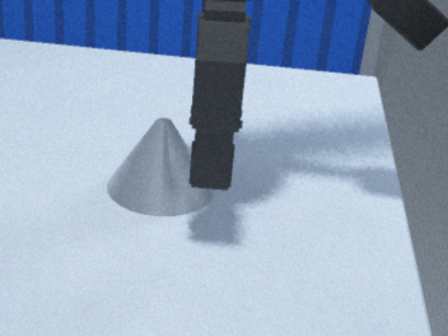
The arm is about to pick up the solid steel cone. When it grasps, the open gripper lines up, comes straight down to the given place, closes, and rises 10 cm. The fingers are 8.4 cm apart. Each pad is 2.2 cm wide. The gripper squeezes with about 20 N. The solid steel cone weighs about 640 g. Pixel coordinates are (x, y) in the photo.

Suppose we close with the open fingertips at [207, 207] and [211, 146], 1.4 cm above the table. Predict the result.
It slips out as the fingers close.
